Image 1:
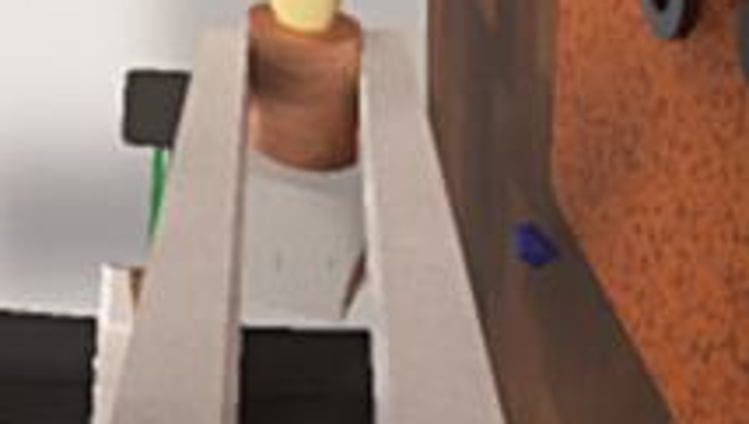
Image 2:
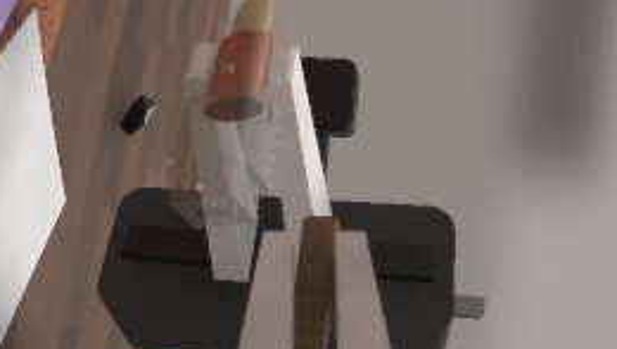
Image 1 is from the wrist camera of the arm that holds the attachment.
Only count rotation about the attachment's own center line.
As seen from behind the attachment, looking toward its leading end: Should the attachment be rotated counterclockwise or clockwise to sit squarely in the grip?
Counterclockwise
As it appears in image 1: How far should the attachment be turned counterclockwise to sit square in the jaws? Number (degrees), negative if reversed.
20
